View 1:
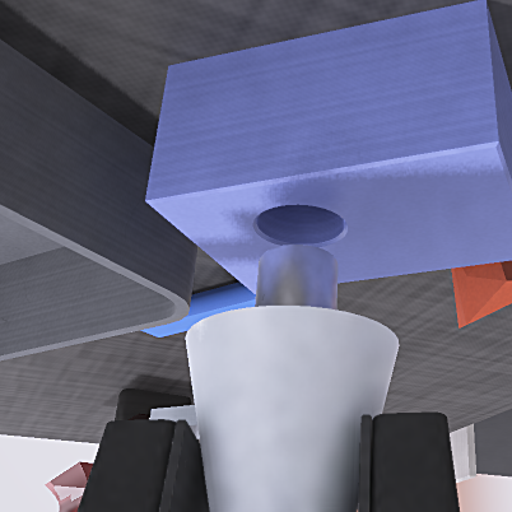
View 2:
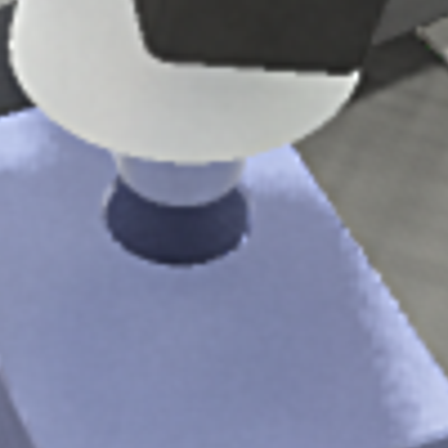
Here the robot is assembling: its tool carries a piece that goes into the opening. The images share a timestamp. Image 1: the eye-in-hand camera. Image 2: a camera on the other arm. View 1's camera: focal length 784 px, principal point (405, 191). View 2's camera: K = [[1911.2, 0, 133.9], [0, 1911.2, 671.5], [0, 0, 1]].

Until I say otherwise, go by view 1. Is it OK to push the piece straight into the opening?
Yes. It's lined up and straight, so push it straight in.
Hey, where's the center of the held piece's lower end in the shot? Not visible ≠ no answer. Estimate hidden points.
(298, 261)
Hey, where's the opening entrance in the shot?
(300, 227)
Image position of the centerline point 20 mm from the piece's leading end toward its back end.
(291, 387)
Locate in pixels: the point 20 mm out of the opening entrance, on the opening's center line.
(293, 347)
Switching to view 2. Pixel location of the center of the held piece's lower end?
(180, 163)
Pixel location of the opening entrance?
(178, 210)
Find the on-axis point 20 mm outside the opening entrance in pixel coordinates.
(186, 39)
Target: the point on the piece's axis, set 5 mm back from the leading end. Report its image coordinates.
(182, 121)
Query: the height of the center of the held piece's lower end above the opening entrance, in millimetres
5.9 mm
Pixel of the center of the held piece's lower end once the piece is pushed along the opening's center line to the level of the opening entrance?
(178, 210)
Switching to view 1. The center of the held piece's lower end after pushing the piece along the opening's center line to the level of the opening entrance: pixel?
(300, 227)
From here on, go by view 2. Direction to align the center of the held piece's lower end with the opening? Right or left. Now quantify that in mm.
0.0 mm
